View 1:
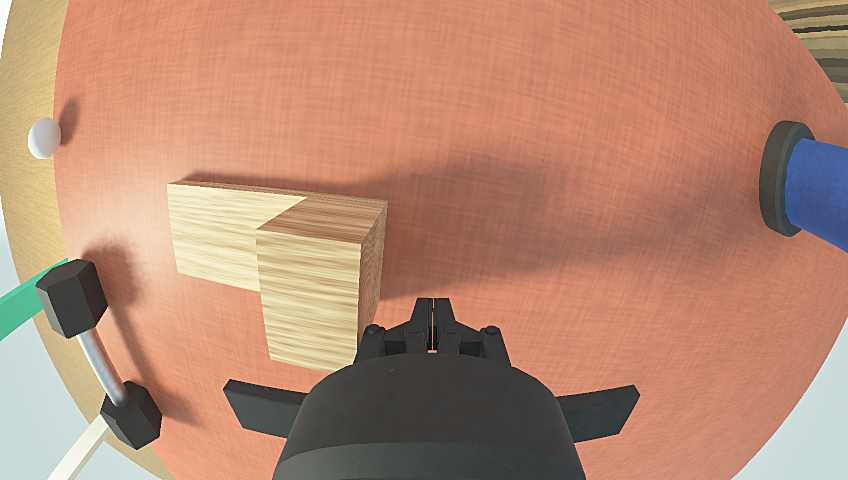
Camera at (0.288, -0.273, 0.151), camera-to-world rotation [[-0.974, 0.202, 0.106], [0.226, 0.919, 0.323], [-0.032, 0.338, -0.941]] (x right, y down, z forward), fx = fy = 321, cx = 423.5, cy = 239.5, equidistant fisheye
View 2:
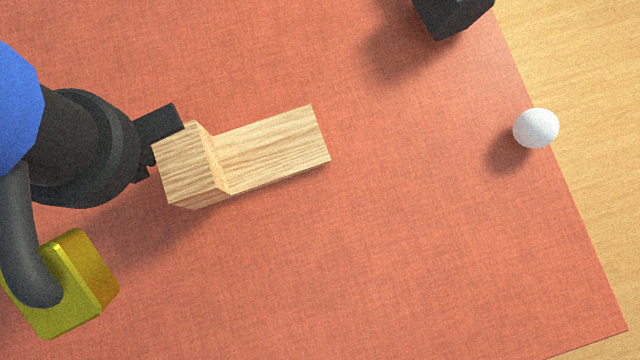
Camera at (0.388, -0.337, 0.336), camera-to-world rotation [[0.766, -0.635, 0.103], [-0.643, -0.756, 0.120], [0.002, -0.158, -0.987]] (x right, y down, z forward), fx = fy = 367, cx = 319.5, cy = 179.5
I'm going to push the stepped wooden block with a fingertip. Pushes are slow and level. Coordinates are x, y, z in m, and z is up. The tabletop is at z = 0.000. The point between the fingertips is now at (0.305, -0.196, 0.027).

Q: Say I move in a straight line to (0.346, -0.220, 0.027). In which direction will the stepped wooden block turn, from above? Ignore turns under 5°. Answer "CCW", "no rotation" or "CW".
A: no rotation

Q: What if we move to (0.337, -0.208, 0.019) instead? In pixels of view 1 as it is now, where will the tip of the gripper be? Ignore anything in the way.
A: (362, 291)

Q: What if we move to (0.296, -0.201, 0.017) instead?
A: (449, 286)

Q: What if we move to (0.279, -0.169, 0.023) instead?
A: (496, 339)

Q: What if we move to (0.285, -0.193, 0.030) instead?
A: (478, 310)

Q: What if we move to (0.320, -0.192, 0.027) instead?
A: (404, 323)
